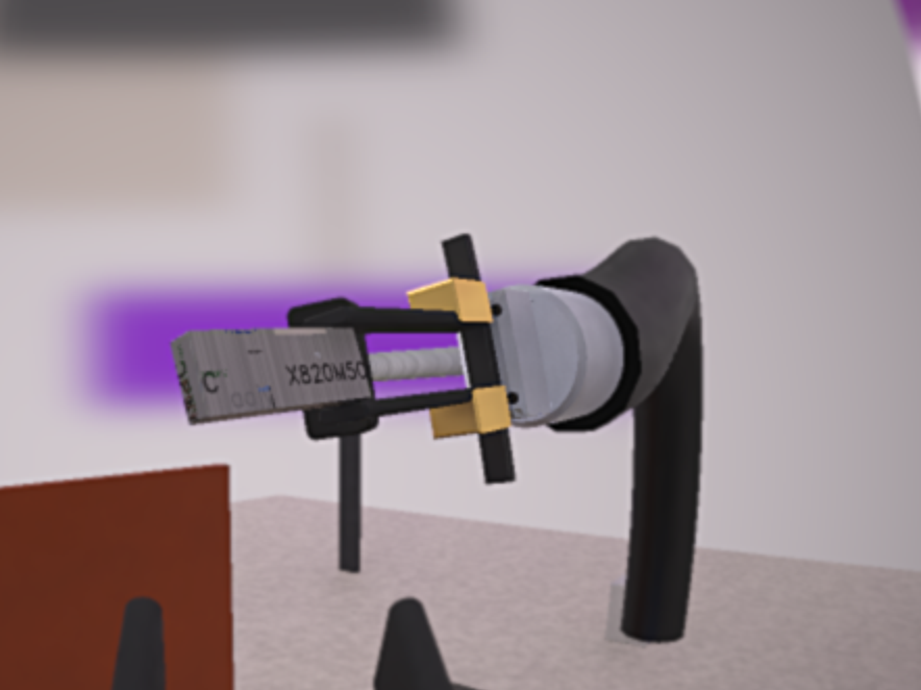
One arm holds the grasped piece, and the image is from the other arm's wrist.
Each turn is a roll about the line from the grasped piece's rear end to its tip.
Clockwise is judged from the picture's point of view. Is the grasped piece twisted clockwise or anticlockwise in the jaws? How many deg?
Anticlockwise, 7°
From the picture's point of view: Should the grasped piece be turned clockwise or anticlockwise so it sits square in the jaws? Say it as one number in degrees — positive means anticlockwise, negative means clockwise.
-7
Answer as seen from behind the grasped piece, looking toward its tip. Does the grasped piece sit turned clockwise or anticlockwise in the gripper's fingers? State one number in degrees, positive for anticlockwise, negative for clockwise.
-7
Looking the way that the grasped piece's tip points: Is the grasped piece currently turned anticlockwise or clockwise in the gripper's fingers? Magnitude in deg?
Clockwise, 7°
